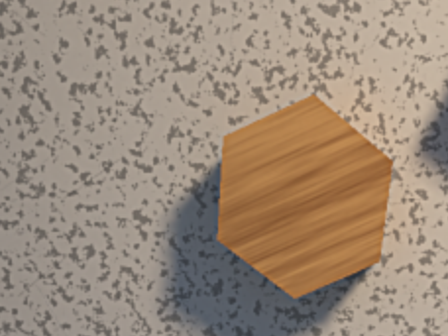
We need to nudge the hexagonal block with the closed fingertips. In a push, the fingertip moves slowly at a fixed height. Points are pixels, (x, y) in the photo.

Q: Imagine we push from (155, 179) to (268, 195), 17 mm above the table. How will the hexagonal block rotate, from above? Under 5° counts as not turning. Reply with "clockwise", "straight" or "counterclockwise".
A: straight
